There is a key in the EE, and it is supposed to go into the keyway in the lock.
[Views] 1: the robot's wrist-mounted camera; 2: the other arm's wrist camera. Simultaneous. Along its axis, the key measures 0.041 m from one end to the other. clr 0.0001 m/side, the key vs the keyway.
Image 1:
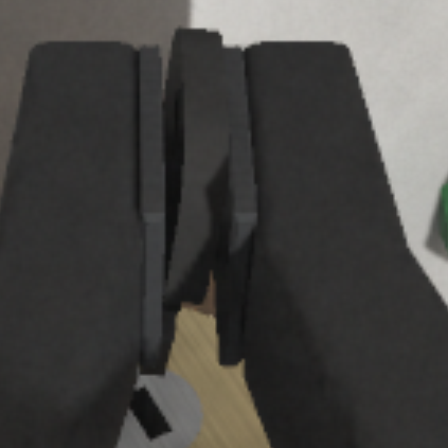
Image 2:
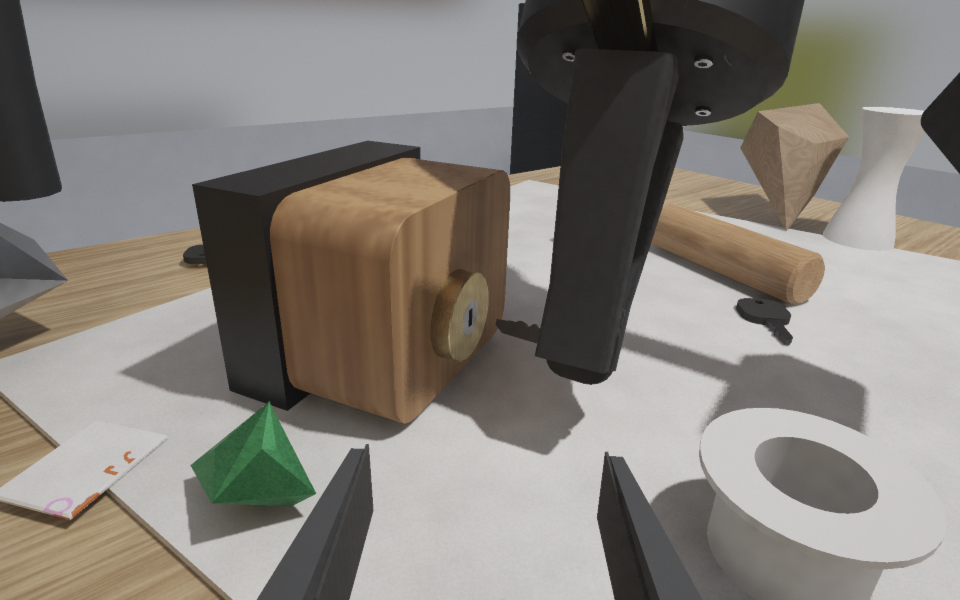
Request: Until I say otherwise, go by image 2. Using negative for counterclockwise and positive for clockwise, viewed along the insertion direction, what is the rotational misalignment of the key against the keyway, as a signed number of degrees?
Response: +28°
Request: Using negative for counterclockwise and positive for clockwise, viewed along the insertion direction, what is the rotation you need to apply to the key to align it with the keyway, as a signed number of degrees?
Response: -28°
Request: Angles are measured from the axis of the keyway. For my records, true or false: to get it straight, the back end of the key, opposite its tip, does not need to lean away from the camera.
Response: False
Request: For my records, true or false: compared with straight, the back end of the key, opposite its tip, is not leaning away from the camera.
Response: True
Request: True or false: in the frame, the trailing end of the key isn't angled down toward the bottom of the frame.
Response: False
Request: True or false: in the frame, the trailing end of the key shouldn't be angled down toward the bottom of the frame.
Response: True
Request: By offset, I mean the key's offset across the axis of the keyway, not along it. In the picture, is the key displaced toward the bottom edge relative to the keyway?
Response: No
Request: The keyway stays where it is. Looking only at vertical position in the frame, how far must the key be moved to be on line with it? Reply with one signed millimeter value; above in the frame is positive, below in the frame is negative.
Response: -0.7 mm
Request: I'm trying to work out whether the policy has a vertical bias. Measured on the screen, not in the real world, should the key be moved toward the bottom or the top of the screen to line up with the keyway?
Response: Bottom
